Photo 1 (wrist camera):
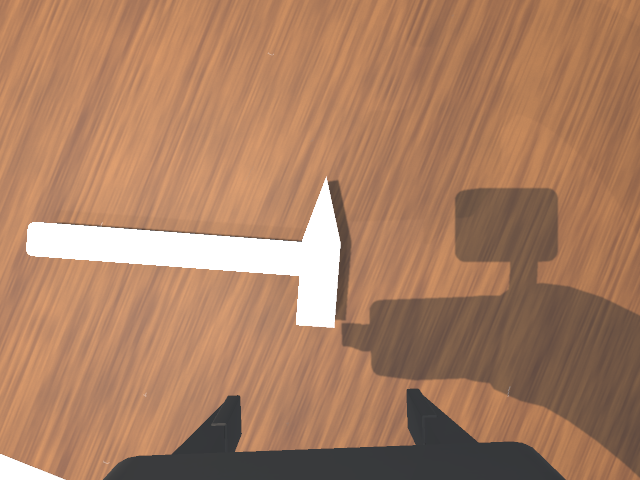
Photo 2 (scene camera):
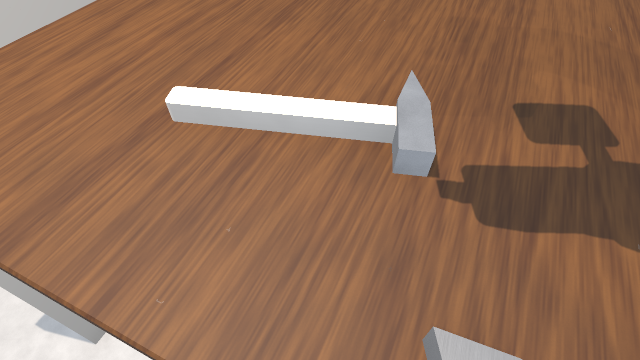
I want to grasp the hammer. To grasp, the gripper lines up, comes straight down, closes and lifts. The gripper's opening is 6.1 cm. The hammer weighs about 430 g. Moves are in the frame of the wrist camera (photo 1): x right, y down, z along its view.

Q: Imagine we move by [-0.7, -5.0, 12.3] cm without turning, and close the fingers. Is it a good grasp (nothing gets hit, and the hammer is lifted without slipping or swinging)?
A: No.
